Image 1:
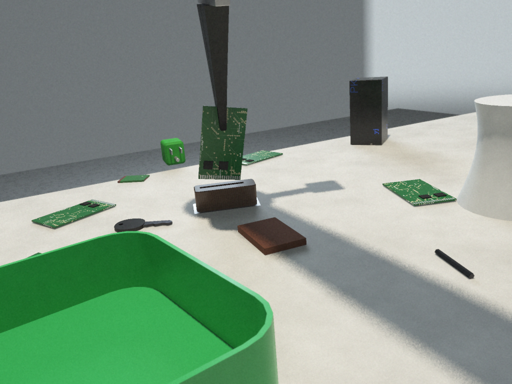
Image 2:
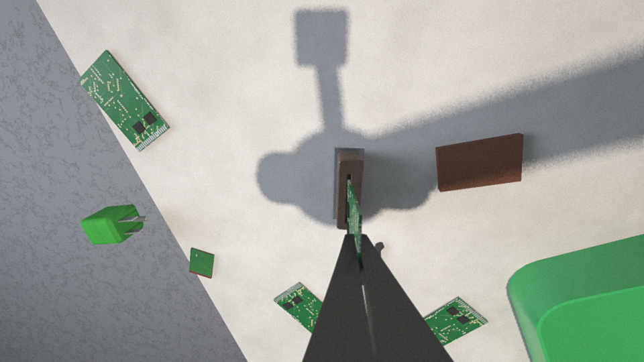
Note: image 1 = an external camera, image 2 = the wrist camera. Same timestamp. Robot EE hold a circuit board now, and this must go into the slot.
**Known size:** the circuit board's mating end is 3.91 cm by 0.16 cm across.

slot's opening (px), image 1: (221, 185)
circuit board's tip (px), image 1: (219, 179)
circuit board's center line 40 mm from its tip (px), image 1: (222, 137)
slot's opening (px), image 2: (348, 200)
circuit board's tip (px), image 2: (348, 206)
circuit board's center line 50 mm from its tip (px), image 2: (355, 238)
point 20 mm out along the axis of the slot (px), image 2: (349, 214)
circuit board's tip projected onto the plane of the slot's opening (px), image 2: (348, 202)
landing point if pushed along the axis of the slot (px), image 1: (220, 185)

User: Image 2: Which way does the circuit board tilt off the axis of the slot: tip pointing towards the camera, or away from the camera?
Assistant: away

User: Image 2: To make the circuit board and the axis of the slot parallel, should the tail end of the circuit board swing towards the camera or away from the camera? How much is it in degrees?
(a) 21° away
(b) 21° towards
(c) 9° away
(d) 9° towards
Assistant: c

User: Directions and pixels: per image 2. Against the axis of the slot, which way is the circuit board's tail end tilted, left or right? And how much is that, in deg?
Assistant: right, 2°

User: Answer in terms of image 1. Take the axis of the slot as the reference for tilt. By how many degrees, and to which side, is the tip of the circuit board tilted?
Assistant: 9° to the left

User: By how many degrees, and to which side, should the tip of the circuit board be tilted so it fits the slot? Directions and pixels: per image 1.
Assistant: 9° to the right
